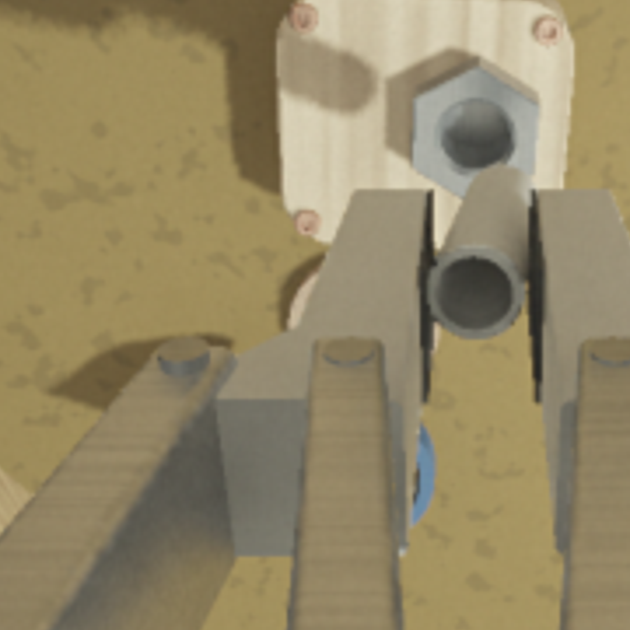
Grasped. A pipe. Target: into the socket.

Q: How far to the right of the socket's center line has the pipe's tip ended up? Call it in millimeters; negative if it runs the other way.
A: 4.6
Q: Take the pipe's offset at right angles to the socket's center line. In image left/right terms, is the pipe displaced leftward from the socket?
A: No
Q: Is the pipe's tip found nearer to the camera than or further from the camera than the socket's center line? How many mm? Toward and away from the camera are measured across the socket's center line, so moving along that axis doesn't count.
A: 0.1 mm nearer
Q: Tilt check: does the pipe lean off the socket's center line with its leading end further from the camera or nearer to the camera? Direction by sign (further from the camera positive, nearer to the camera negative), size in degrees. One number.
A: 10
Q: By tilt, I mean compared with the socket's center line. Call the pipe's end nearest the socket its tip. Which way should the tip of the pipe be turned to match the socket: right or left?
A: Left
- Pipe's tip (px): [502, 201]
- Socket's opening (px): [475, 138]
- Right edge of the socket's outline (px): [510, 137]
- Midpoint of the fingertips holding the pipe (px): [481, 250]
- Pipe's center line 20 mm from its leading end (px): [493, 232]
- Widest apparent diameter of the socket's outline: 71 px
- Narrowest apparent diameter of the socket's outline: 67 px
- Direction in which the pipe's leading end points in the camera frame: [0.09, -0.29, 0.95]
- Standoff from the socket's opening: 31.7 mm
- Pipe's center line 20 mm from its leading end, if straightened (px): [504, 254]
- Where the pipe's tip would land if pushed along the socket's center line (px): [499, 137]
